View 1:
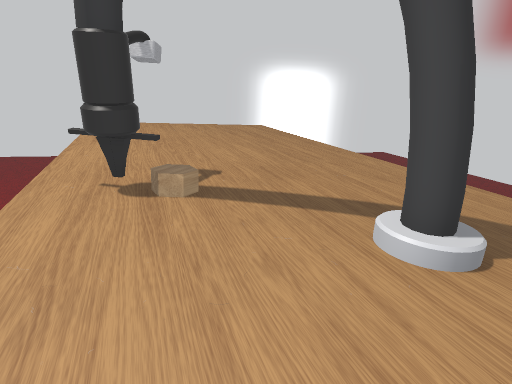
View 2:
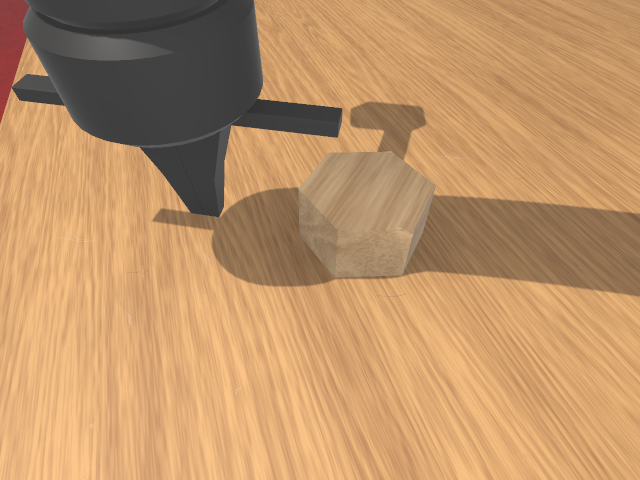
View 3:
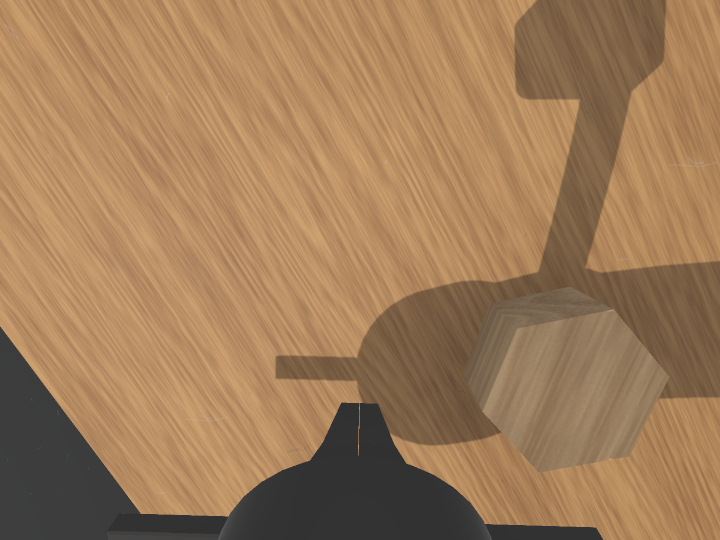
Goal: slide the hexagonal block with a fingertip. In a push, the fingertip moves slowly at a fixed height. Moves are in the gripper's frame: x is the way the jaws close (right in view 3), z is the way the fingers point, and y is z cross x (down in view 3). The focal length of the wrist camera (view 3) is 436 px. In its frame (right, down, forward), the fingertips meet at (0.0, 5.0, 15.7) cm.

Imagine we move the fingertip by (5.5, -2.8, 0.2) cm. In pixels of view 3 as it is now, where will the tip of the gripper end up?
(520, 339)

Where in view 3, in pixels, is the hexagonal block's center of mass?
(555, 374)

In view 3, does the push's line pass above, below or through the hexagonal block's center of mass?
Above it

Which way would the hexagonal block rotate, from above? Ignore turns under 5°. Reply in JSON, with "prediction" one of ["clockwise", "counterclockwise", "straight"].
{"prediction": "clockwise"}
